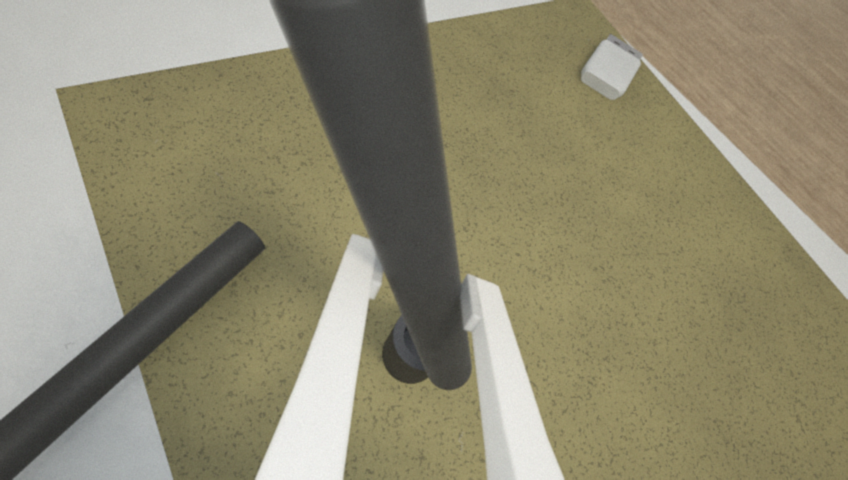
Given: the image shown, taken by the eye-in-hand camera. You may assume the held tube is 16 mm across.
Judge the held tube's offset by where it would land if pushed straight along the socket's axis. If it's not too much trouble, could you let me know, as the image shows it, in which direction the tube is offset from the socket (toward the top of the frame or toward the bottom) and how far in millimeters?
Toward the bottom of the frame, 11 mm
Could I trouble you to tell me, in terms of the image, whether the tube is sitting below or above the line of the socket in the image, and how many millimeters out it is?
Below, 11 mm
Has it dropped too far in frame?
Yes
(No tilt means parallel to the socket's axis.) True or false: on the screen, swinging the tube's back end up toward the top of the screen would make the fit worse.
True
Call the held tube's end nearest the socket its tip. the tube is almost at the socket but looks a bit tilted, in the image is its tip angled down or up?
its tip is angled down.
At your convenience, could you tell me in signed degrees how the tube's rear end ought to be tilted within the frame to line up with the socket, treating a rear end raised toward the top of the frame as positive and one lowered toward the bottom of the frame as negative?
-6°
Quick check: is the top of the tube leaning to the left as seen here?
Yes.
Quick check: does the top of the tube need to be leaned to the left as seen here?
No.
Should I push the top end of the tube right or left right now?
Right
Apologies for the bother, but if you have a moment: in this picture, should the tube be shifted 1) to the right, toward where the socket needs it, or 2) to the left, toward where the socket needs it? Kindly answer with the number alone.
2
